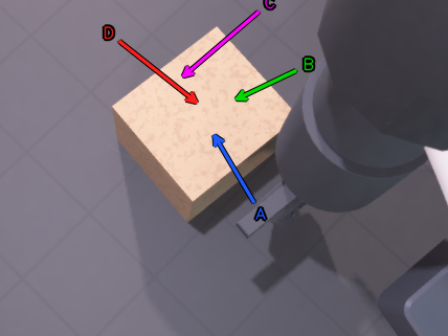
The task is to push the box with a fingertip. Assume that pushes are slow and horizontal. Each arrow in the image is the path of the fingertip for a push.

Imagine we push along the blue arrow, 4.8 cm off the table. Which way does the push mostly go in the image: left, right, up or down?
up

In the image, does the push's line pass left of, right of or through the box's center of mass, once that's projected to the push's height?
Through it

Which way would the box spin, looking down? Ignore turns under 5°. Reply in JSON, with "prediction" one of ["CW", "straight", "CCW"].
{"prediction": "straight"}
